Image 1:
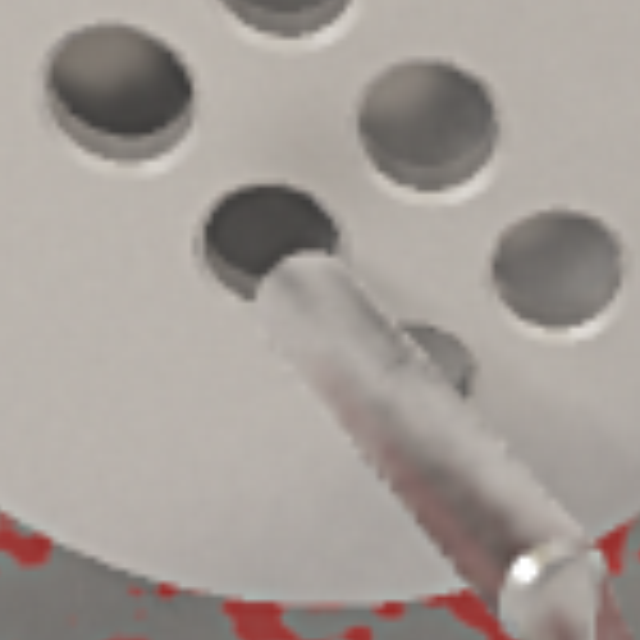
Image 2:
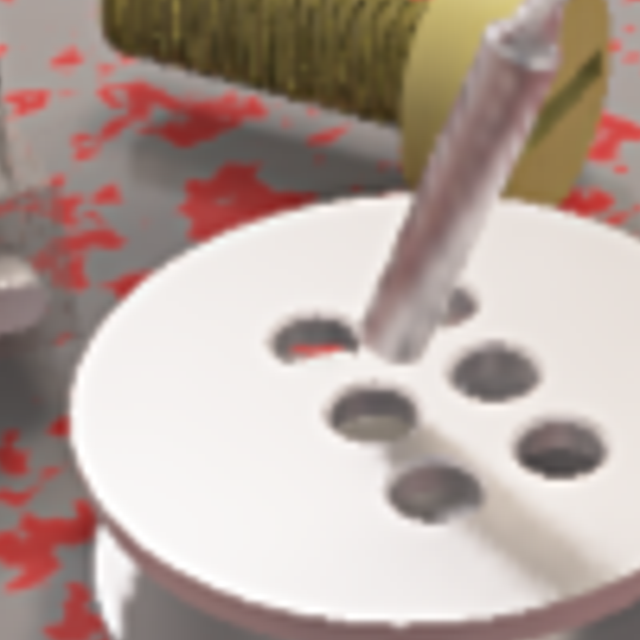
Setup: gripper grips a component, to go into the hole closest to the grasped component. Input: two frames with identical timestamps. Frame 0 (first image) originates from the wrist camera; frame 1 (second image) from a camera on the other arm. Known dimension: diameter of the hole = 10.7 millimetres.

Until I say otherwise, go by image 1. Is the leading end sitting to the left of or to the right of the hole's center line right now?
Right

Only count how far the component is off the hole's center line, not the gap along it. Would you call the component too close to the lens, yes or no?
Yes

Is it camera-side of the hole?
Yes.

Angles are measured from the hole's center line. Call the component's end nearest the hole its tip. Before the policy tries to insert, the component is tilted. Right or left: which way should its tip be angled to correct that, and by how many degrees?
Right, 21 degrees

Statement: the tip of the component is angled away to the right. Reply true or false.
false

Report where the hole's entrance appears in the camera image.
(273, 252)

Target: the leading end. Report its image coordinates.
(301, 298)

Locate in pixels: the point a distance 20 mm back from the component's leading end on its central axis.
(413, 428)

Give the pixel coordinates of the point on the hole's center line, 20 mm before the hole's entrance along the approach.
(281, 396)

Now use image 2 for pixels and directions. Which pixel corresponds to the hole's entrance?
(373, 411)

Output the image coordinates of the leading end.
(389, 344)

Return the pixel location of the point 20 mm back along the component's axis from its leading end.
(449, 210)

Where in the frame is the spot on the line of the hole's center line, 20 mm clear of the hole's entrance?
(366, 269)

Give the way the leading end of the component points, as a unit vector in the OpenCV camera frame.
[-0.35, 0.64, 0.69]

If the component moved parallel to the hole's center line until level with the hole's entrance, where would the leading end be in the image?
(391, 406)

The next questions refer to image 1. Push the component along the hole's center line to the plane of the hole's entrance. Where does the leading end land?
(297, 237)
